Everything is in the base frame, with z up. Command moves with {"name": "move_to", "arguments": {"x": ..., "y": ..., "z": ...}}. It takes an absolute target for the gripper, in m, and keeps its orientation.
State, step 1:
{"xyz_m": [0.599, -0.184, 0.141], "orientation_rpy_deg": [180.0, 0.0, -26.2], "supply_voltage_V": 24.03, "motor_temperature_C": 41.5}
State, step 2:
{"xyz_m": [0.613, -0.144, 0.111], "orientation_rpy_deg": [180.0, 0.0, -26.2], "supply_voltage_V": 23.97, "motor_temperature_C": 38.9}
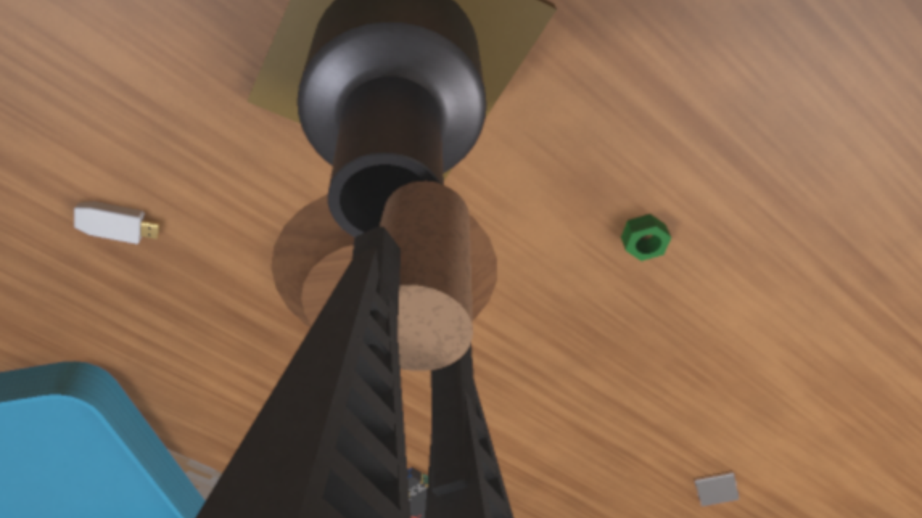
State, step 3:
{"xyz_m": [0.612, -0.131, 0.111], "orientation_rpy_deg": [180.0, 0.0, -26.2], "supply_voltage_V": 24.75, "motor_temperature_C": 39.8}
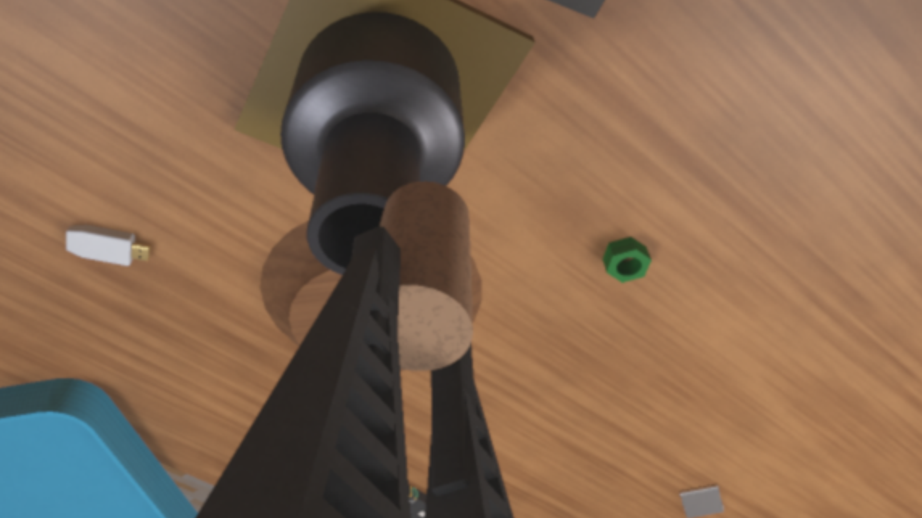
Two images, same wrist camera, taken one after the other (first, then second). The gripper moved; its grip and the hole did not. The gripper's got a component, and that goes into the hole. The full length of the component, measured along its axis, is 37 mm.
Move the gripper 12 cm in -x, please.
{"name": "move_to", "arguments": {"x": 0.492, "y": -0.131, "z": 0.111}}
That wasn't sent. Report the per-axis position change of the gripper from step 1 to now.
[0.013, 0.053, -0.030]
